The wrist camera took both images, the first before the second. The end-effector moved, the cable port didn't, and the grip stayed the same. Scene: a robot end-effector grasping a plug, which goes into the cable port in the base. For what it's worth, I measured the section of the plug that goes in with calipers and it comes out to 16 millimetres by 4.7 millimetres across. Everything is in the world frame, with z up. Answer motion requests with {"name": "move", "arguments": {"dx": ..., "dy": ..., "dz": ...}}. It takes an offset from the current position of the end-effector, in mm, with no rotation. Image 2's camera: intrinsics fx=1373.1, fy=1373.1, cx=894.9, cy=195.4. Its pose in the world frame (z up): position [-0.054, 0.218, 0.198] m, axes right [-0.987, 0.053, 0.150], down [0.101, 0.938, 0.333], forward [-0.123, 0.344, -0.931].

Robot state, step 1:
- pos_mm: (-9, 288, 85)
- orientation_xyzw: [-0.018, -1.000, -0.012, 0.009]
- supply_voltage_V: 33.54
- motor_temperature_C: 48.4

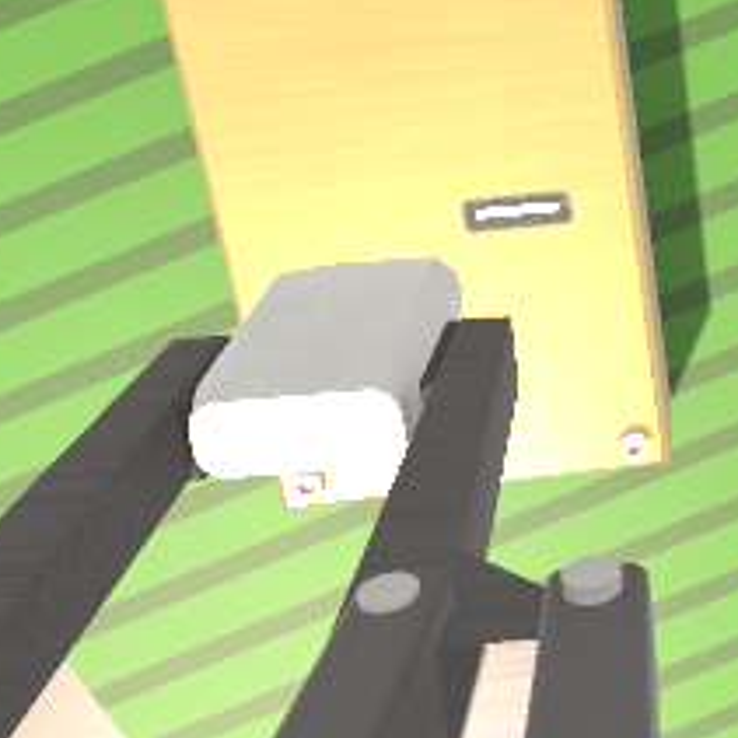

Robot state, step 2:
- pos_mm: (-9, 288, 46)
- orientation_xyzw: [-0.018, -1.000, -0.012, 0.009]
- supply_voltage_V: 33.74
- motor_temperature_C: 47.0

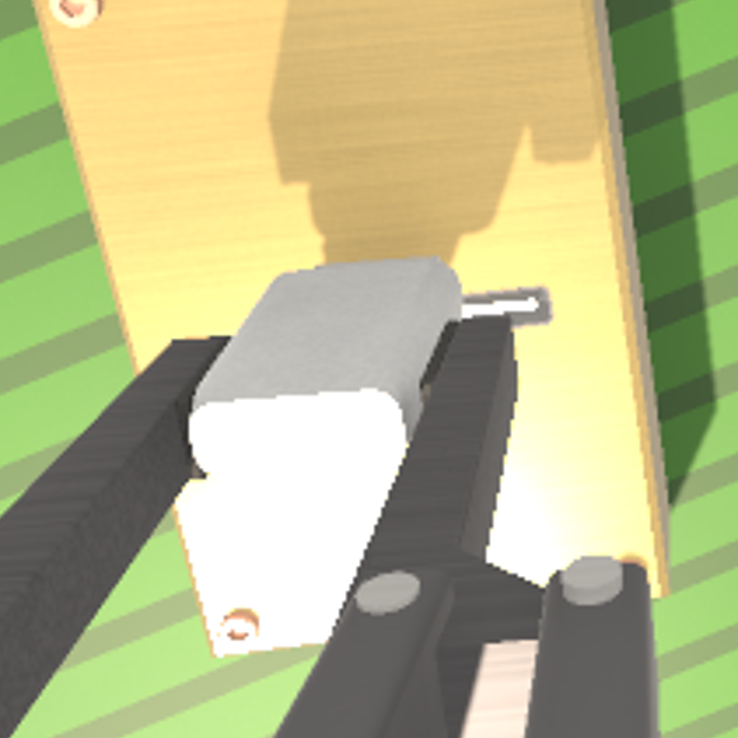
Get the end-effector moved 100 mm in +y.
{"name": "move", "arguments": {"dx": 0, "dy": 100, "dz": 0}}

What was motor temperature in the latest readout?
47.0 C
